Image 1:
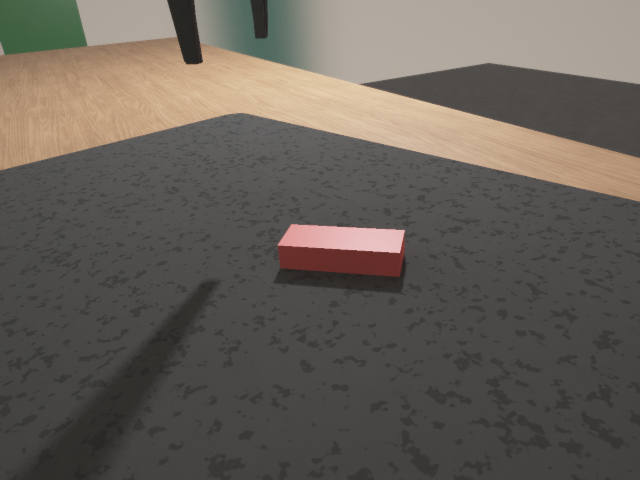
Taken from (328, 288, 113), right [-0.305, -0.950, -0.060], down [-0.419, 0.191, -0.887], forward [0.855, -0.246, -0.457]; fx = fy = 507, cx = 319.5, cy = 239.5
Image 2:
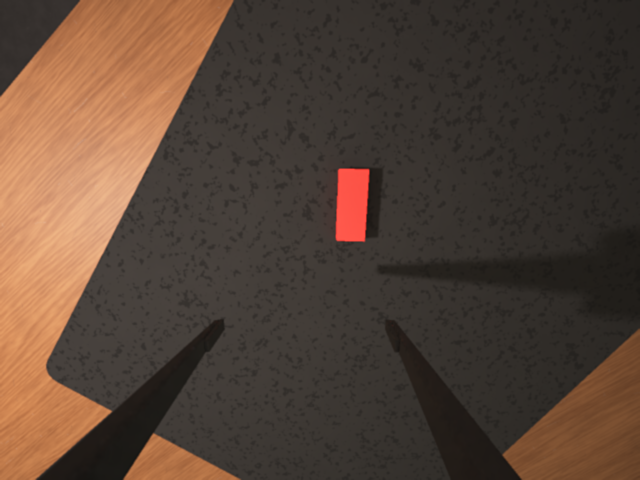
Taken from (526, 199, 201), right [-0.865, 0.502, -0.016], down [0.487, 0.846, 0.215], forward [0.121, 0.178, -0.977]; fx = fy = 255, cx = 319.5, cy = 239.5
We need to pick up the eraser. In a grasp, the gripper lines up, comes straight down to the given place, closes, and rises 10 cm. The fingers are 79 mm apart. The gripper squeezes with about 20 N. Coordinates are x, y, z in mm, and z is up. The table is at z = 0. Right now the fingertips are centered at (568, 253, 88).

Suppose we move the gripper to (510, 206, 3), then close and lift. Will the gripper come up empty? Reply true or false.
false

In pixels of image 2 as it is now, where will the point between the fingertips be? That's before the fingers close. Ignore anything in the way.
(347, 181)

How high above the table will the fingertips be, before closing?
3 mm

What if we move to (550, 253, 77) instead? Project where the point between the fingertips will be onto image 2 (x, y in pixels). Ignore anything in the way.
(336, 297)

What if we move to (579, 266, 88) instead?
(300, 355)
